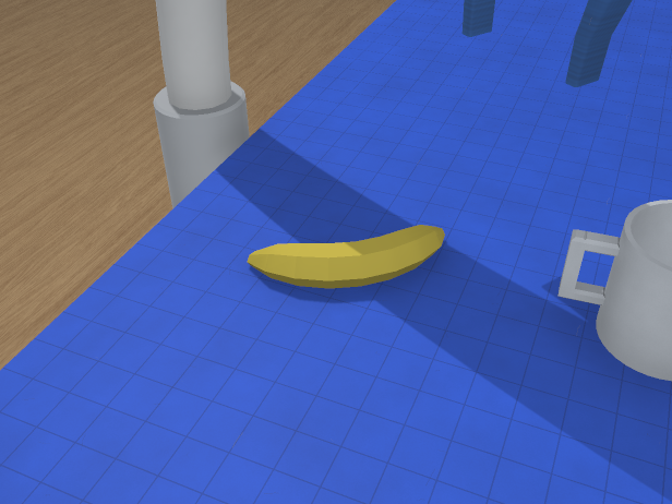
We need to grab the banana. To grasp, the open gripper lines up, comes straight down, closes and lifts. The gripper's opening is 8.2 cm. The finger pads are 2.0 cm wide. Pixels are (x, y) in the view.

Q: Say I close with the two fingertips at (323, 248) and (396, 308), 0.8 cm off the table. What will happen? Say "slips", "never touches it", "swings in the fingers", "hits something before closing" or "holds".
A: holds
